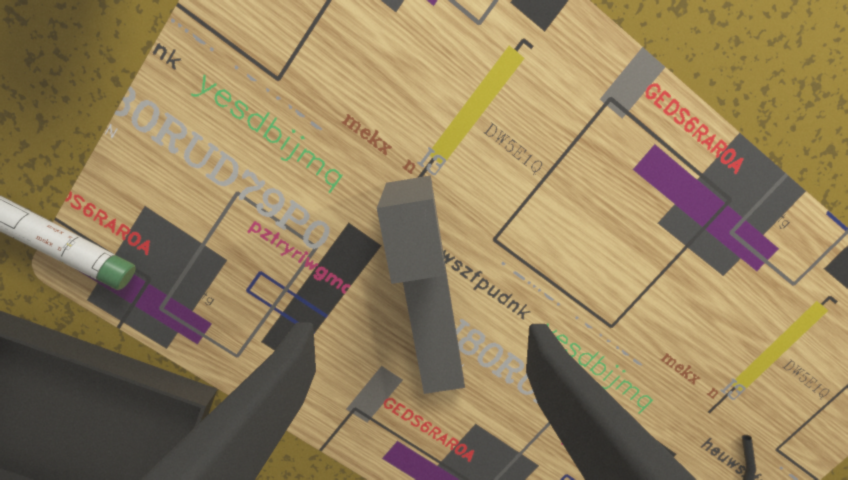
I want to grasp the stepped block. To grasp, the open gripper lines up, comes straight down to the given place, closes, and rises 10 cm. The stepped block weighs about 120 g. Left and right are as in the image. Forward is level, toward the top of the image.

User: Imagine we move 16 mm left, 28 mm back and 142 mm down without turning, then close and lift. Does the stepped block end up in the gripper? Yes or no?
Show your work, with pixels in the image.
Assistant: Open fingertips: (337, 273) and (449, 274)
Their height above the table: 46 mm
Way in: clear.
The fingers overlap it by 27 mm from their tips.
They only catch its edge, so the first finger pushes it aside.
Answer: No

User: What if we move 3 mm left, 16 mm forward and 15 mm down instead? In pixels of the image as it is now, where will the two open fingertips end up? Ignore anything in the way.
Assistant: (311, 280) and (511, 281)

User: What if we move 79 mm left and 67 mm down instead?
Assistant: (161, 273) and (312, 274)
